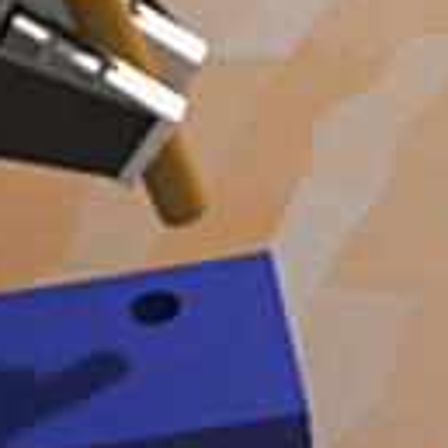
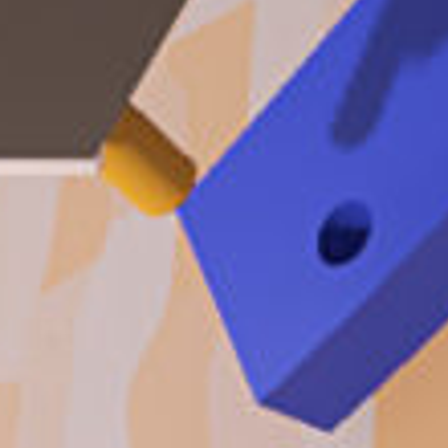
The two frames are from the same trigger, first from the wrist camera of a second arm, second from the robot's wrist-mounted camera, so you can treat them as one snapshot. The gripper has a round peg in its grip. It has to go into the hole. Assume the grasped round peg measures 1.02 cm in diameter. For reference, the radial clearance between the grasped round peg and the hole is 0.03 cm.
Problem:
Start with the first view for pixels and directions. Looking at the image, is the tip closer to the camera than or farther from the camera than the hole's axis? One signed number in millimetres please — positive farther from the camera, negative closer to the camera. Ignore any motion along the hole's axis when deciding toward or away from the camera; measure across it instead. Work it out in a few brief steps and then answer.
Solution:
The first view: tip at (184,211), hole at (154,307)
The second view: tip at (173,191), hole at (344,233)
Let g be the gap along the axis, d the offset away from the first view's camera, and s the offset to the right in the first view
s ≈ 9.0 mm
In the first view it looks 17.3 mm out along the axis: 0.77 g + 0.64 d - 0.01 s = 17.3
In the second view it looks 23.8 mm out along the axis: 0.74 g - 0.63 d + 0.22 s = 23.8
Solving: g = 26.0 mm, d = -4.1 mm
Answer: -4.1
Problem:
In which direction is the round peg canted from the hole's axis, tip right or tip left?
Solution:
right
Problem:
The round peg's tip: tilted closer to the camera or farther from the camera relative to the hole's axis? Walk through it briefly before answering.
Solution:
If it were straight, the round peg would be seen about 53° from end-on
It's seen about 50° from end-on
Its tail end leans 53 - 50 = 3° closer to the camera, so its tip points farther from the camera
Answer: farther
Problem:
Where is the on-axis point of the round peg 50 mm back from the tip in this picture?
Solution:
(99,10)
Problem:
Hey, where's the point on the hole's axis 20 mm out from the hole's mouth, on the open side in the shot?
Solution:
(141,231)
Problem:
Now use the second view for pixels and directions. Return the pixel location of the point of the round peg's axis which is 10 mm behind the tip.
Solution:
(127,149)
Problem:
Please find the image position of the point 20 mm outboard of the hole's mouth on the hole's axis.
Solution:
(252,178)
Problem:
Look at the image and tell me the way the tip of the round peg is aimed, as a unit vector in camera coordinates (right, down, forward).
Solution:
[0.68, 0.61, 0.41]
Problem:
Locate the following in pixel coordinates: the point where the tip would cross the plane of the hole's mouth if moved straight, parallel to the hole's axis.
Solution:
(295,258)
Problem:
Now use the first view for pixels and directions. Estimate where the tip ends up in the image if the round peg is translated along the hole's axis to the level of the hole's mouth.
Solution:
(200,313)
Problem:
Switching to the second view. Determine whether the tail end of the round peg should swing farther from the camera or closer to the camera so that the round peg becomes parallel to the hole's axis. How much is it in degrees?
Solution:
0°
